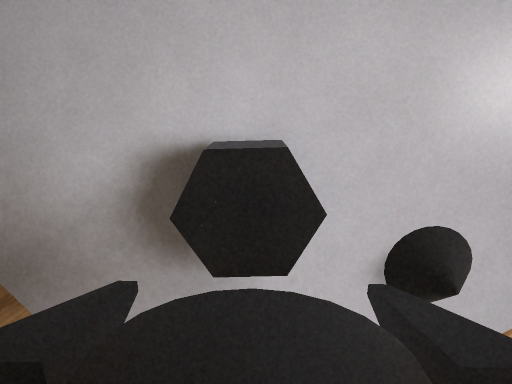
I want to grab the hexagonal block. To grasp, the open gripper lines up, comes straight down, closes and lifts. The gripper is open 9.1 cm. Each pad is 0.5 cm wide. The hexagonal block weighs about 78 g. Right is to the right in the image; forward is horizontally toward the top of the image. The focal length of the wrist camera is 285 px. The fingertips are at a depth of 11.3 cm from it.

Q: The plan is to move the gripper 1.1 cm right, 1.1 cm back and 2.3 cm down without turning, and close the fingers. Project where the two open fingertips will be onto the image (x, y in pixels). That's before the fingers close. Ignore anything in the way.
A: (181, 276) and (369, 279)

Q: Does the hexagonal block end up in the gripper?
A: No.
